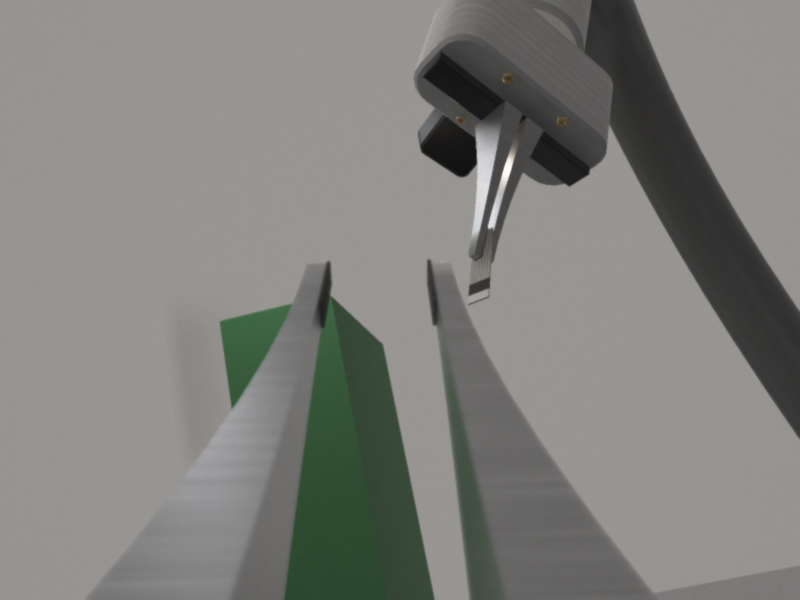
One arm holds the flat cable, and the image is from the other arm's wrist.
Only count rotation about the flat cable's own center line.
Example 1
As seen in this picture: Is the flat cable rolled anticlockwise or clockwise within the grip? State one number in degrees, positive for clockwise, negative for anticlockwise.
16.0
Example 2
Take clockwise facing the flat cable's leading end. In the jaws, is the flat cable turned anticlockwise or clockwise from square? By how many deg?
16.0° clockwise
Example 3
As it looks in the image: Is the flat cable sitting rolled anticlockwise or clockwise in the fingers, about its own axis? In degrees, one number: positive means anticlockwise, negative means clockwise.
-16.0
